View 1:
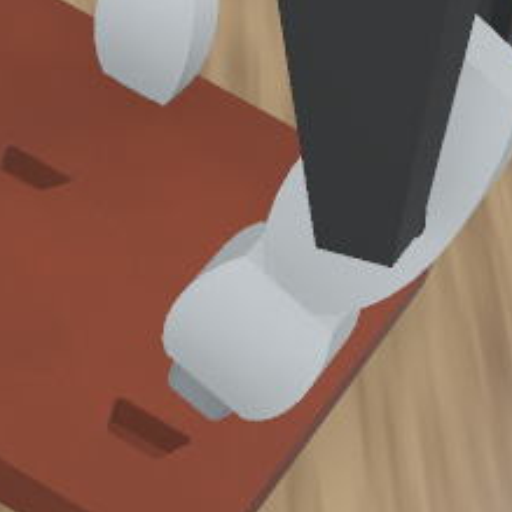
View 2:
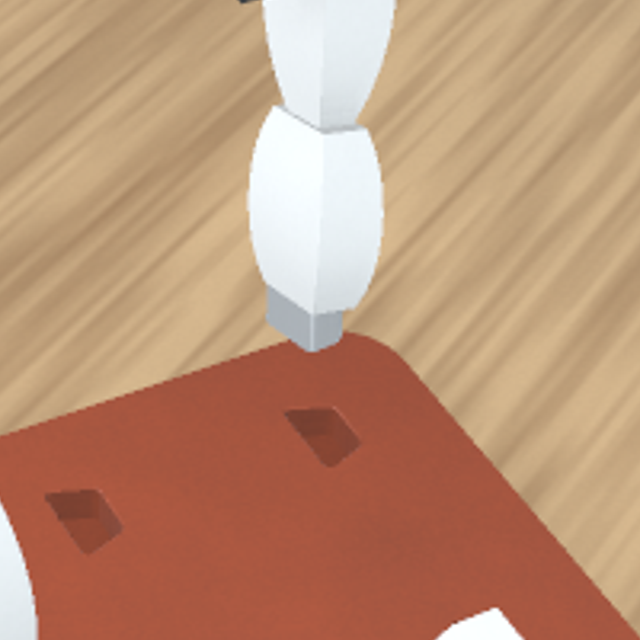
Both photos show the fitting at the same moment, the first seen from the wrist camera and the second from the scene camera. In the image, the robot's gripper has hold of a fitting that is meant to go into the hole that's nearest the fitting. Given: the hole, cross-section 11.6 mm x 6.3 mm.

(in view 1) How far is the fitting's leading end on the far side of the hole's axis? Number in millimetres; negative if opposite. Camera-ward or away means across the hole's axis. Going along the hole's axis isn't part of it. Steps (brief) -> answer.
View 1: leading end at (202, 387), hole at (143, 429)
View 2: leading end at (307, 333), hole at (326, 431)
Let g be the gap along the axis, d the offset away from view 1's camera, and s the offset to the right in view 1
s ≈ 5.6 mm
In view 1 it looks 7.0 mm out along the axis: 0.67 g + 0.74 d - 0.02 s = 7.0
In view 2 it looks 12.0 mm out along the axis: 0.73 g - 0.54 d + 0.43 s = 12.0
Solving: g = 12.1 mm, d = -1.4 mm
Answer: -1.4
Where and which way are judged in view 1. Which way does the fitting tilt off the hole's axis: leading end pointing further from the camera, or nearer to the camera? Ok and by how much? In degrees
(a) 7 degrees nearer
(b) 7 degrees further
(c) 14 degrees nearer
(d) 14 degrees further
d
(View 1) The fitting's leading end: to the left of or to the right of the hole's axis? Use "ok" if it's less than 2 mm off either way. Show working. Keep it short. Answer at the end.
Leading end at (202, 387), hole at (143, 429)
Gap along the axis ≈ 12.2 mm
Pushed straight in, it lands at (181, 449)
Its miss has a component of 42.6 px to the right
Scale that way ≈ 7.64 px/mm
Offset = 42.6 / 7.64 = 5.6 mm
Answer: Right
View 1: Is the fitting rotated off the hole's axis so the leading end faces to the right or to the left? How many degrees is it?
Left, 12 degrees
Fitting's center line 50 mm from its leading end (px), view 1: (409, 160)
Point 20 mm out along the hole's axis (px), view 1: (174, 321)
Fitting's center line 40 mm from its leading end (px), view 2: (325, 26)
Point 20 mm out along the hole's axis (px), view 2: (336, 313)
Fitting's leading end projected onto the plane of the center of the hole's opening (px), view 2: (301, 404)
